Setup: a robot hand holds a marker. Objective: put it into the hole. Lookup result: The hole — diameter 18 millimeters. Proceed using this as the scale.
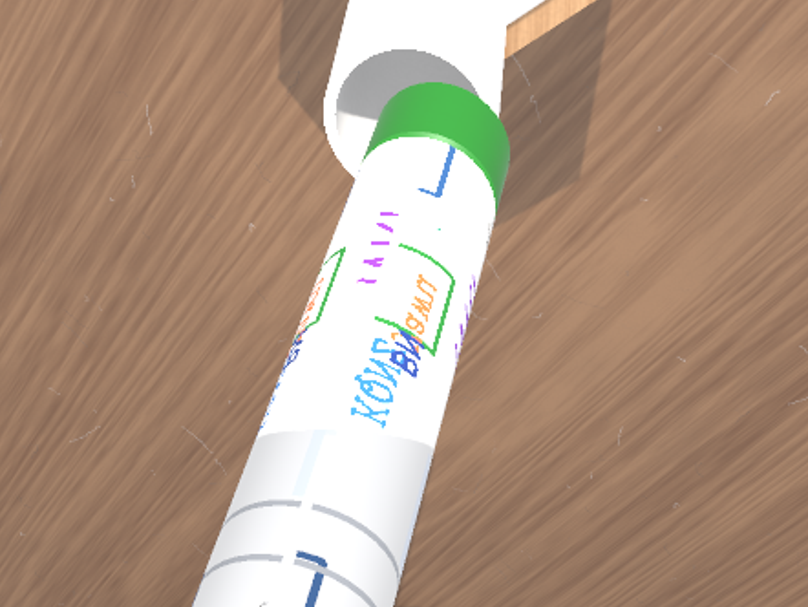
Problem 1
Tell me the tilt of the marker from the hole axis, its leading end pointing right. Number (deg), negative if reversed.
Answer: 6
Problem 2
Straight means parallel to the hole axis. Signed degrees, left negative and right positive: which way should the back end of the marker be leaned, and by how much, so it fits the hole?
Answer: +6°
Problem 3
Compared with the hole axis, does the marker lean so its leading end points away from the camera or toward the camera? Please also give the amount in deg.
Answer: Toward, 4°
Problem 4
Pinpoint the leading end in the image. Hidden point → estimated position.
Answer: (444, 142)
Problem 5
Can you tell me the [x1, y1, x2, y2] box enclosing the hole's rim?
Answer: [335, 49, 486, 192]
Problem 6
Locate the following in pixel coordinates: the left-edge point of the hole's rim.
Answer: (335, 108)
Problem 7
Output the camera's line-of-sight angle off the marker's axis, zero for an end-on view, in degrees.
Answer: 34°
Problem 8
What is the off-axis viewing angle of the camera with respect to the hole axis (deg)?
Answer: 30°
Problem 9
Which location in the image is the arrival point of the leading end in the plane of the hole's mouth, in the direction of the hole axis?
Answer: (446, 125)
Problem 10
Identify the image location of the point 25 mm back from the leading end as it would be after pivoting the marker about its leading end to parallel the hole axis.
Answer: (427, 271)
